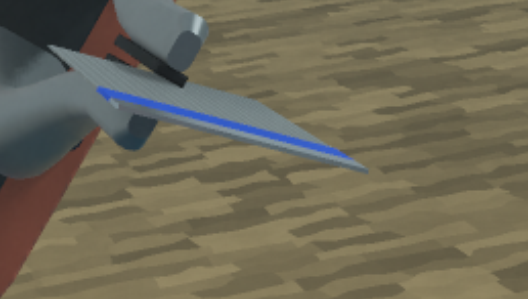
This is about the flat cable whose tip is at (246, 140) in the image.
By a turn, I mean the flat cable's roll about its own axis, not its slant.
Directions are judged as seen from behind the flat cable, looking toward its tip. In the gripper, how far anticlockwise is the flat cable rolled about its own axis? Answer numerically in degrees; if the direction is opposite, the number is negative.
-14
